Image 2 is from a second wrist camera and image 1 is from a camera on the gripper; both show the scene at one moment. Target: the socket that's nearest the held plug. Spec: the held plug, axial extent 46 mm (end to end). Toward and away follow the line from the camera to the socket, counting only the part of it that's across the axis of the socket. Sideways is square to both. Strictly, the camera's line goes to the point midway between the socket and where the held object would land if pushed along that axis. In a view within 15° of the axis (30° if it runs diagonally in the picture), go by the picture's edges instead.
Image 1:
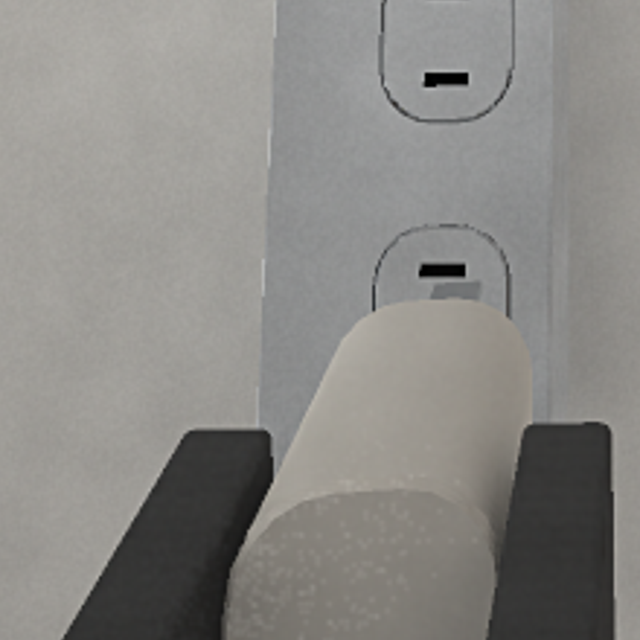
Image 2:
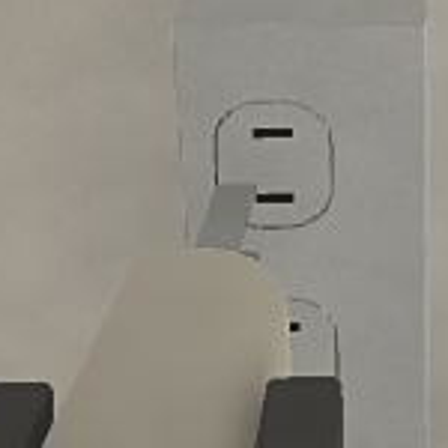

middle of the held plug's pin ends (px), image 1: [457, 337]
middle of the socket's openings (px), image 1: [441, 317]
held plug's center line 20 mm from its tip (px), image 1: [427, 448]
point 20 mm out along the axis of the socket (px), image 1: [400, 419]
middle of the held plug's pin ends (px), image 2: [239, 219]
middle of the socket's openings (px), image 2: [273, 165]
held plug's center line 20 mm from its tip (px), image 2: [201, 347]
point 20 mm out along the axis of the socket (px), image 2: [253, 272]
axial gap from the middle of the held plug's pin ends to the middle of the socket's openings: 8.5 mm
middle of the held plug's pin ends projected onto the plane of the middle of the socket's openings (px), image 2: [249, 178]
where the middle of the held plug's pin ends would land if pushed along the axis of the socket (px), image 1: [471, 299]
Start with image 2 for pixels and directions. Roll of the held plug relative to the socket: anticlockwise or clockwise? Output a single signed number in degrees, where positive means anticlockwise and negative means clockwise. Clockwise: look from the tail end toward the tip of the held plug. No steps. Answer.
0
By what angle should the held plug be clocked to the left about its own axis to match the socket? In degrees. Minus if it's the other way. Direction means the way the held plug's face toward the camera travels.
0
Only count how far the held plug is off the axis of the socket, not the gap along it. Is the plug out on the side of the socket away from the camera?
Yes
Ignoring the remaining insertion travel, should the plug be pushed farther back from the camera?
No.
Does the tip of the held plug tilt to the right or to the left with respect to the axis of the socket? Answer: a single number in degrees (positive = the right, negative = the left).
3
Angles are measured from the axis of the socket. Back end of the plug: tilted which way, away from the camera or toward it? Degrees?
Away from the camera, 2°
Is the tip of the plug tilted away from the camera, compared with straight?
No
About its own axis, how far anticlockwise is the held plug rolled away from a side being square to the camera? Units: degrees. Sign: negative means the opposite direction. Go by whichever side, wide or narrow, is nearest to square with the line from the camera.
17
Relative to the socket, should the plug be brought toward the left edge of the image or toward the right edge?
It should be brought toward the right edge.
